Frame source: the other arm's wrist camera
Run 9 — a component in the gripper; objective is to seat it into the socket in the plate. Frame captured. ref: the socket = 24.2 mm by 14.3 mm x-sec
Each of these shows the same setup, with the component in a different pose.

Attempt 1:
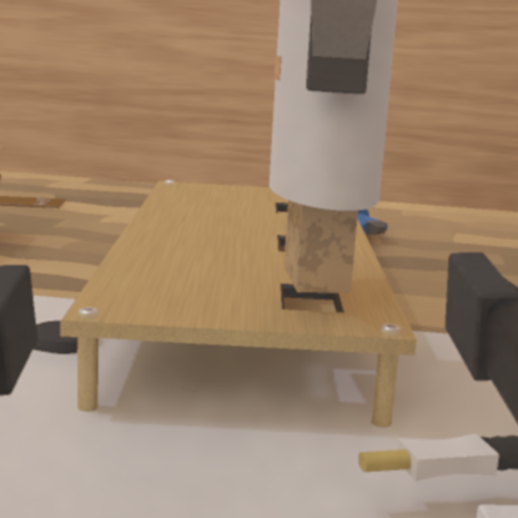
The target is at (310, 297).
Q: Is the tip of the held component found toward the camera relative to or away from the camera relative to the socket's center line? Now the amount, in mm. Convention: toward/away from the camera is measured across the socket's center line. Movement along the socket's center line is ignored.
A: Toward, 2 mm

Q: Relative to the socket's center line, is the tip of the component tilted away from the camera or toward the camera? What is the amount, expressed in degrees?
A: 0°

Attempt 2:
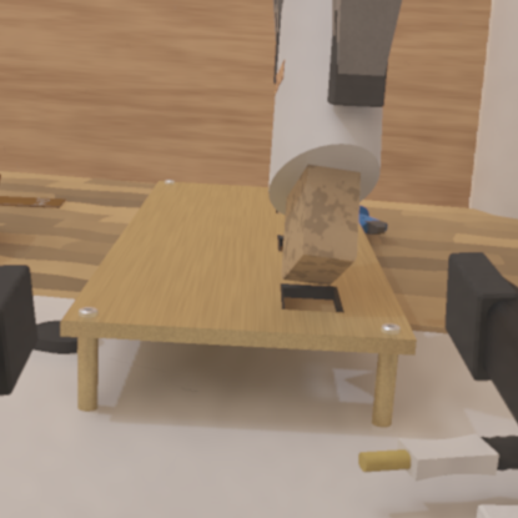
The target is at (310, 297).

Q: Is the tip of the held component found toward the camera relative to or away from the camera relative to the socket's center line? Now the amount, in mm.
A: Toward, 5 mm

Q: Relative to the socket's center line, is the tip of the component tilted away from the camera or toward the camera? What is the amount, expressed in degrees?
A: Toward, 32°

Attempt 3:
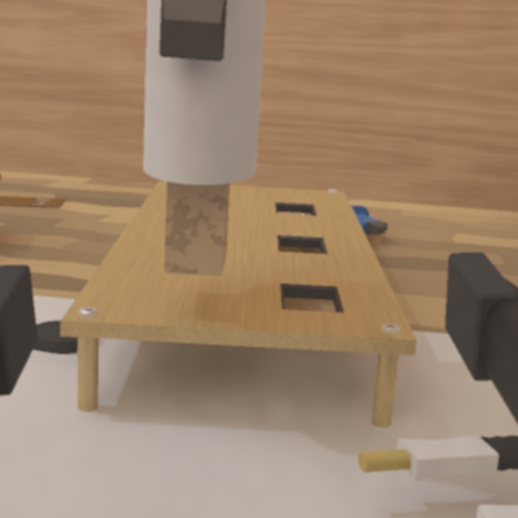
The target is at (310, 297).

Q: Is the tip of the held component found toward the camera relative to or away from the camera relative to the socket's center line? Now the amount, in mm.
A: Toward, 13 mm

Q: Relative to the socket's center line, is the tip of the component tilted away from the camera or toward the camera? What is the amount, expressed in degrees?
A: 0°

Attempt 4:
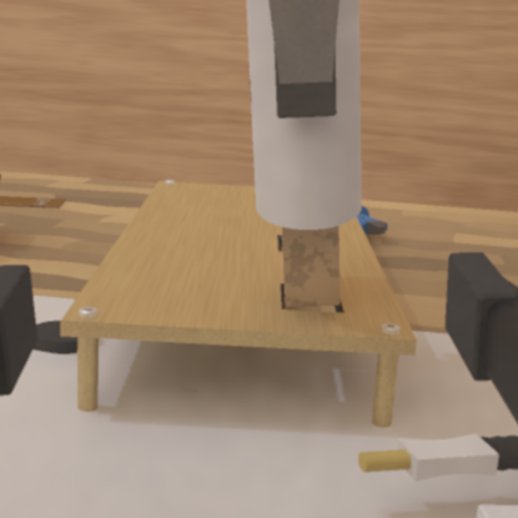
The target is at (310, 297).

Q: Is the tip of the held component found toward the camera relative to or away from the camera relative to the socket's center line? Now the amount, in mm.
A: 0 mm

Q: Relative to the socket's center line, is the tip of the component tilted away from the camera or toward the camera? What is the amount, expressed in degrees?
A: Away, 3°

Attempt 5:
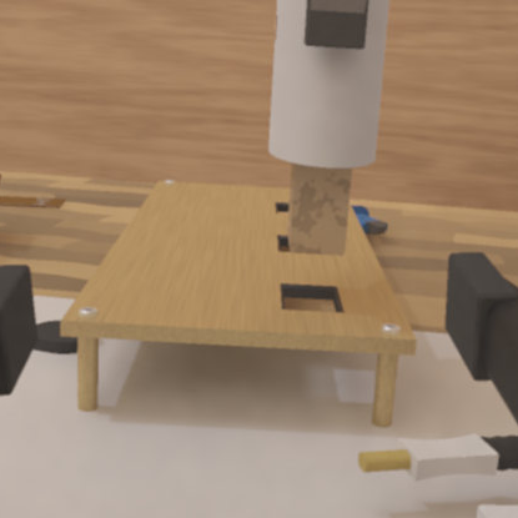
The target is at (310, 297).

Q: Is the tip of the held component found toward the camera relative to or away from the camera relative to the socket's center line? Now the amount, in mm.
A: 0 mm

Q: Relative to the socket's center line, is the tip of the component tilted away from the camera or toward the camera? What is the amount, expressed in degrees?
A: 0°

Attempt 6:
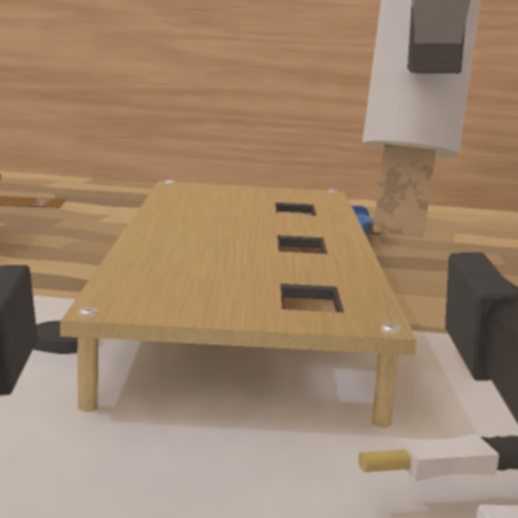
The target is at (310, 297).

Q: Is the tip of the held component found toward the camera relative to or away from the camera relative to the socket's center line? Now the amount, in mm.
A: Away, 24 mm

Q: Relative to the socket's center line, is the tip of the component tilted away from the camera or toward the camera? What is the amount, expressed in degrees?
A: Toward, 10°

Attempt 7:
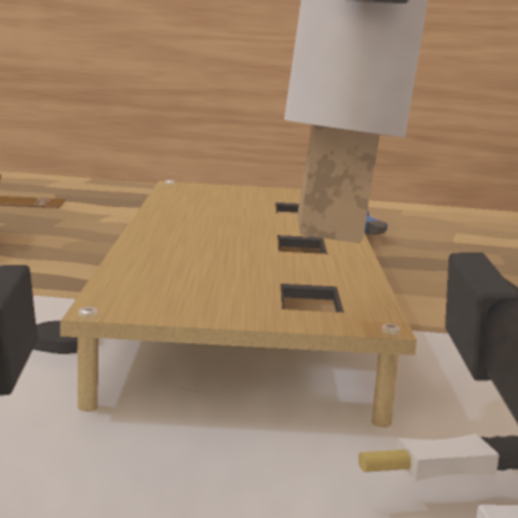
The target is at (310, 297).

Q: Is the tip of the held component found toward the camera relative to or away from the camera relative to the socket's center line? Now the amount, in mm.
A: Toward, 29 mm

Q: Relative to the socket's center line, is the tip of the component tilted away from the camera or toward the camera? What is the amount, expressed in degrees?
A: Toward, 5°
